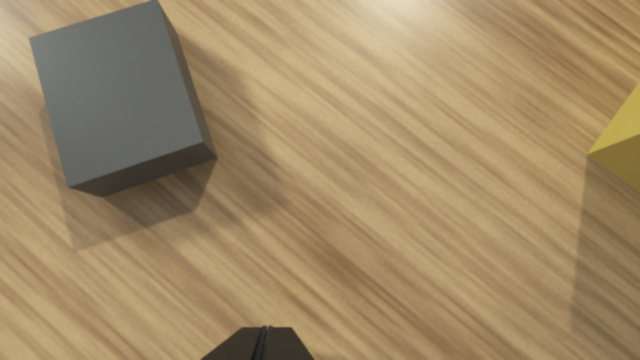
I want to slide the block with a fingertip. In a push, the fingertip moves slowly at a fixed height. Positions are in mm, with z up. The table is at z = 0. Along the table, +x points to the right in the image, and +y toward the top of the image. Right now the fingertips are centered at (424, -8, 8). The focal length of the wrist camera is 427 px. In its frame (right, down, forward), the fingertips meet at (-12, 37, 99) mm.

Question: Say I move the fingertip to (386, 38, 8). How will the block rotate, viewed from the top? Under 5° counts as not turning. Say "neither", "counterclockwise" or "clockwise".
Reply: clockwise

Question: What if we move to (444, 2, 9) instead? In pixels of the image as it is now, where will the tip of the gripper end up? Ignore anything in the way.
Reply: (356, 292)

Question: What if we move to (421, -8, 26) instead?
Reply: (244, 355)
